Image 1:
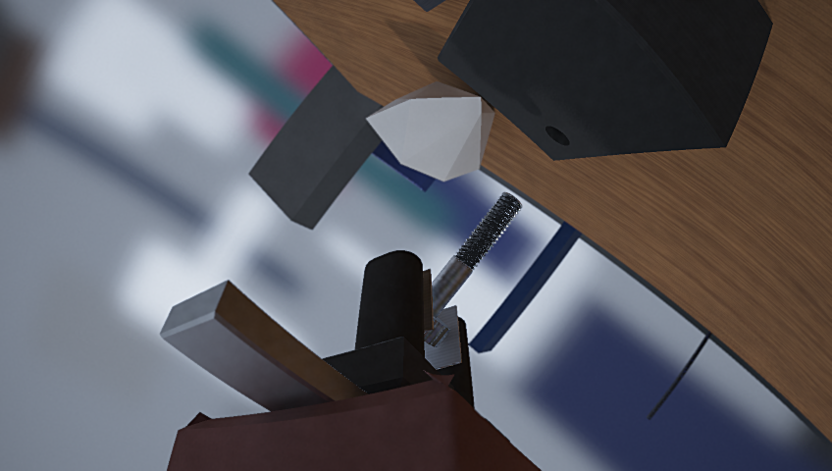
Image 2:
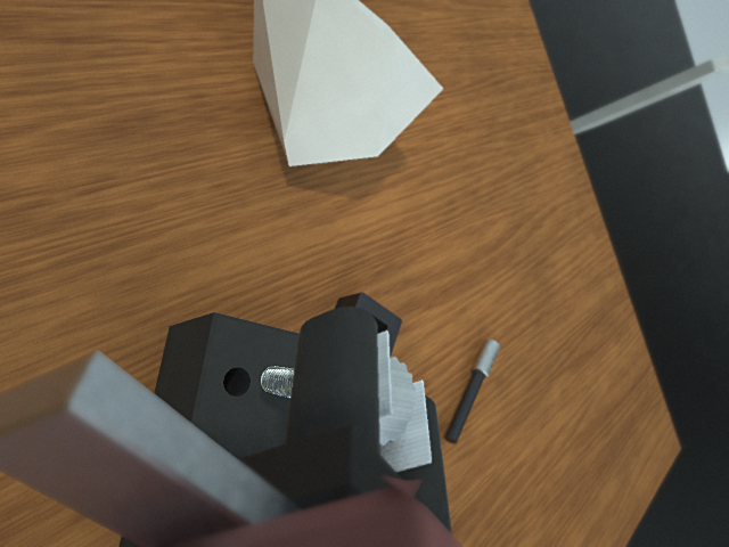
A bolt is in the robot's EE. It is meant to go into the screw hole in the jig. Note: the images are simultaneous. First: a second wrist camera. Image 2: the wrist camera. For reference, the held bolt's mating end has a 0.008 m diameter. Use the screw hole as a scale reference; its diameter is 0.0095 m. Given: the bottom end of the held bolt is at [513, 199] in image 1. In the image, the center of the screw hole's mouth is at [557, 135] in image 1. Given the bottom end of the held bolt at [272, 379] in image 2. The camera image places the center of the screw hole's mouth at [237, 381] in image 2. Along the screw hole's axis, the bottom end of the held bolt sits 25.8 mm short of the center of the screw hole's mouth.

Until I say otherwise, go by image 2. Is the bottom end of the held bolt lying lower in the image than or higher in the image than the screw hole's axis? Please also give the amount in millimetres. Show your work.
Tip at [272, 379], screw hole at [237, 381]
Gap along the axis ≈ 25.8 mm
Pushed straight in, it lands at [234, 381]
Its miss has a component of 0.8 px toward the top of the picture
Scale that way ≈ 3.09 px/mm
Offset = 0.8 / 3.09 = 0.3 mm
=> 0.3 mm higher
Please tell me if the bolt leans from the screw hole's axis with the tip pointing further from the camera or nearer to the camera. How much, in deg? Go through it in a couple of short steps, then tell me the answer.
Tip at [272, 379]
10 mm back along its center line: [289, 382]
If it were straight, that would be at [289, 378]
The difference has a component of 0.5 px further from the camera
At about 3.2 px/mm, that's 0.5 / 3.2 = 0.2 mm
Its tail end leans asin(0.2 / 10) = 1° that way, so its tip points nearer to the camera
=> 1° nearer
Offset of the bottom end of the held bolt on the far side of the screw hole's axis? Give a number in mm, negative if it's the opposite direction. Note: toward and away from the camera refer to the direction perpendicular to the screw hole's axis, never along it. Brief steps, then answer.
Image 2: tip at [272, 379], screw hole at [237, 381]
Image 1: tip at [513, 199], screw hole at [557, 135]
Let g be the gap along the axis, d the offset away from image 2's camera, and s the offset downward in image 2
s ≈ -0.2 mm
In image 2 it looks 9.8 mm out along the axis: 0.41 g + 0.91 d = 9.8
In image 1 it looks 24.0 mm out along the axis: 0.92 g - 0.04 d - 0.38 s = 24.0
Solving: g = 26.0 mm, d = -0.9 mm
=> -0.9
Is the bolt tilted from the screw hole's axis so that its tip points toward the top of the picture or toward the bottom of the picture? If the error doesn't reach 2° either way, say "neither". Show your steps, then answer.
Tip at [272, 379]
10 mm back along its center line: [289, 382]
If it were straight, that would be at [289, 378]
The difference has a component of 4.0 px toward the bottom of the picture
At about 3.7 px/mm, that's 4.0 / 3.7 = 1.1 mm
Its tail end leans asin(1.1 / 10) = 6° that way, so its tip points toward the top of the picture
=> up
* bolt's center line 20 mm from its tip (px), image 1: [473, 250]
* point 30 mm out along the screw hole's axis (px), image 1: [503, 208]
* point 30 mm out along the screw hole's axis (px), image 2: [281, 380]
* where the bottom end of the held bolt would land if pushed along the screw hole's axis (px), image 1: [559, 137]
